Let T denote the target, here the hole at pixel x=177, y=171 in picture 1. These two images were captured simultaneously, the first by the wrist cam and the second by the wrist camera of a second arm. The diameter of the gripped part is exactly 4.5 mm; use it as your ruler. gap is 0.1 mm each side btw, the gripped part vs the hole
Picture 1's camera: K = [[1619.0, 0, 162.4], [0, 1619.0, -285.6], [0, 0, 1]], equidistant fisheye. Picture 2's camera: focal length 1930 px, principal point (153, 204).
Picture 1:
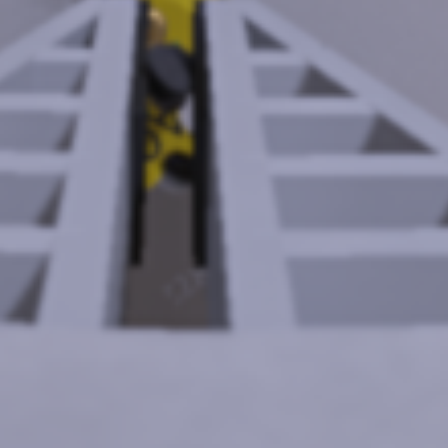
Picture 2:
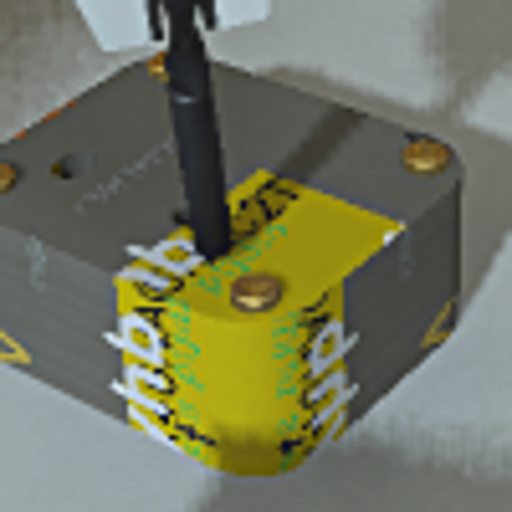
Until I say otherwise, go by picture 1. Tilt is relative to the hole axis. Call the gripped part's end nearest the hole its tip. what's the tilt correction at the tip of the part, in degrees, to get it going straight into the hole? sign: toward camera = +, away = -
+20°
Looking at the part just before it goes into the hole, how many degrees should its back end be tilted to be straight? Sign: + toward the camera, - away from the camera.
-20°
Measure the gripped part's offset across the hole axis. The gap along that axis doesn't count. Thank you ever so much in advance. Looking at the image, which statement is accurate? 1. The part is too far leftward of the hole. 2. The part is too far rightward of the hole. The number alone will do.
1
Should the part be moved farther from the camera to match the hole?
Yes
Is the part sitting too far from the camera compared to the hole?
No
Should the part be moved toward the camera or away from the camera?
away from the camera
